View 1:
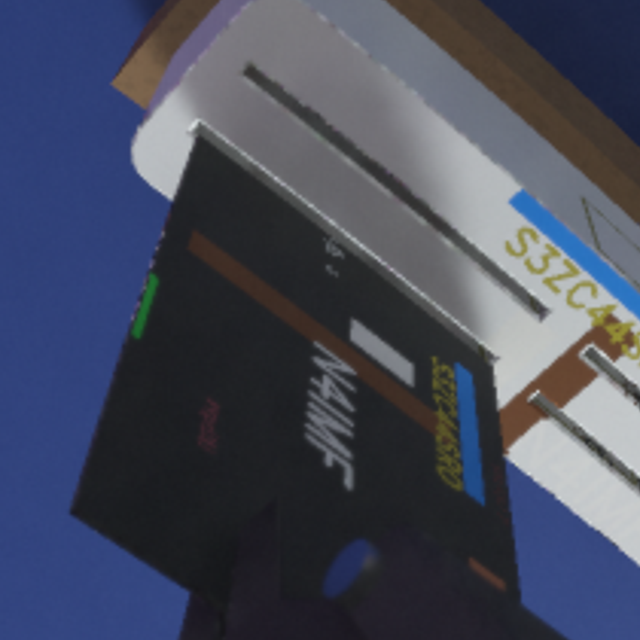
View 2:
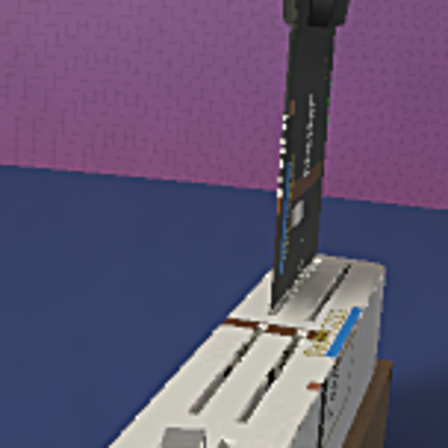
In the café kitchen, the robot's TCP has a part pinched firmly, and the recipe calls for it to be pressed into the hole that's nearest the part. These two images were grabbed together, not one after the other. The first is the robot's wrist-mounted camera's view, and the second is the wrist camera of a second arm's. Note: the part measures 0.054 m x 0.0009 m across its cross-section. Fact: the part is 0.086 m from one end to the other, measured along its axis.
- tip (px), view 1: (350, 254)
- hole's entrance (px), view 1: (349, 247)
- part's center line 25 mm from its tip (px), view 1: (345, 340)
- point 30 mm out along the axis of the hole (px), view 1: (344, 350)
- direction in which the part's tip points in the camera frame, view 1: [0.00, -0.66, 0.75]
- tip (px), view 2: (295, 279)
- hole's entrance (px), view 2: (296, 284)
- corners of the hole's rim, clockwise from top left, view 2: (313, 259), (318, 260), (275, 314), (269, 313)
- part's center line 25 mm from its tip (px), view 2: (301, 198)
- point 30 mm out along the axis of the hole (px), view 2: (303, 187)
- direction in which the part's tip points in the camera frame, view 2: [-0.08, 0.94, 0.33]
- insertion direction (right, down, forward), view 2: [-0.09, 0.94, 0.33]
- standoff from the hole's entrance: 1.6 mm
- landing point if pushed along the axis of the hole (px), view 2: (295, 284)
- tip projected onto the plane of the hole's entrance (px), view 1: (350, 249)
